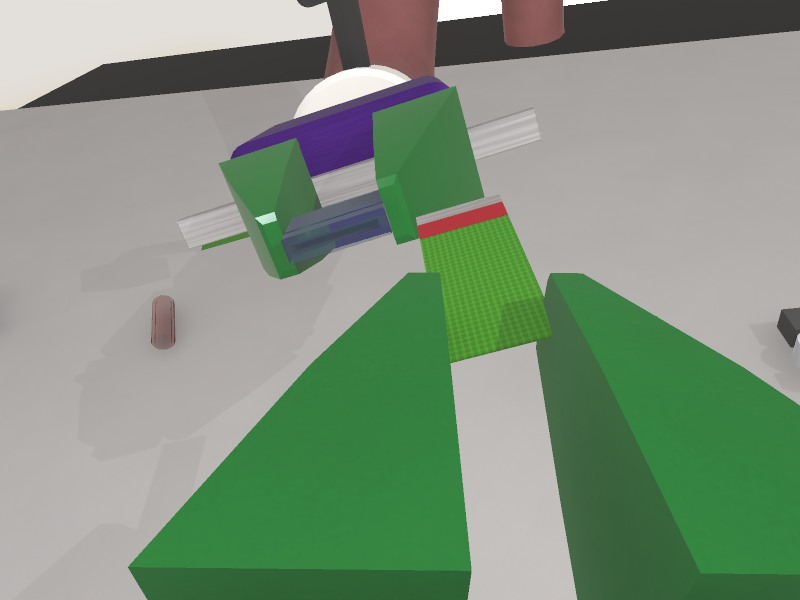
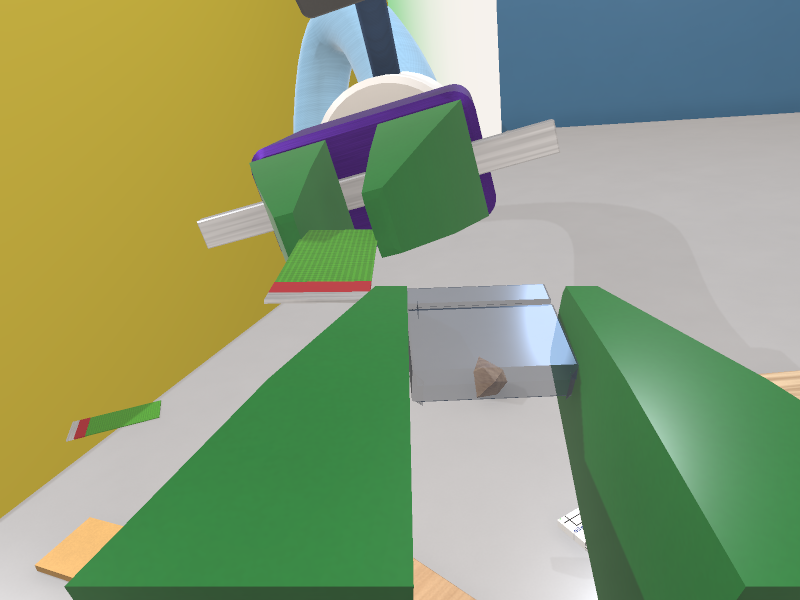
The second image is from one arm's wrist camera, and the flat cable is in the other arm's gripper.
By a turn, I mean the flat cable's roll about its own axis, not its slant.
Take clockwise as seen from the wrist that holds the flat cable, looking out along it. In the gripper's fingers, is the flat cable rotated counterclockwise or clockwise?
counterclockwise

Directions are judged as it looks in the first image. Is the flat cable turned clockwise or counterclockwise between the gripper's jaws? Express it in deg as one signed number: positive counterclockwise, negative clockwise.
+16

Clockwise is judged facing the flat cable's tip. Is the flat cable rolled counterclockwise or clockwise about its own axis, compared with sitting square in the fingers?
clockwise

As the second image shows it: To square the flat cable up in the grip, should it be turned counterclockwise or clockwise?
counterclockwise
